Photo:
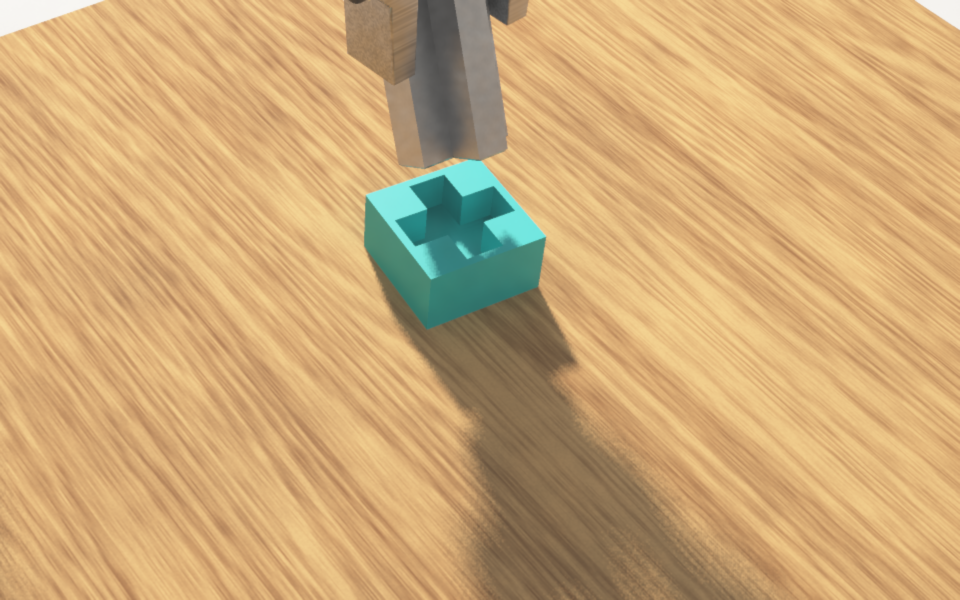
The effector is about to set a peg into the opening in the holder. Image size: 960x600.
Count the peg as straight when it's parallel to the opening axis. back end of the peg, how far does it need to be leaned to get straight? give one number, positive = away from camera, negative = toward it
-26.2°
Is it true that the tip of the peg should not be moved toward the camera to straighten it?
Yes
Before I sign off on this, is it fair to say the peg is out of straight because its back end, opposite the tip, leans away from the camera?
Yes
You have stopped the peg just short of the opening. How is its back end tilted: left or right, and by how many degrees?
Left, 14.3°
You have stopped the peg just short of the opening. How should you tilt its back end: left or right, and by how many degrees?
Right, 14.3°
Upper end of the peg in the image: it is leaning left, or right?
left
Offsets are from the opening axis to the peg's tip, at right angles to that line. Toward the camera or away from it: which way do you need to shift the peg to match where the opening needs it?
Toward
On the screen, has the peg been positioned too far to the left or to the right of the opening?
It has been positioned too far to the left.
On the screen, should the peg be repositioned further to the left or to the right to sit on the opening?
It should be repositioned further to the right.
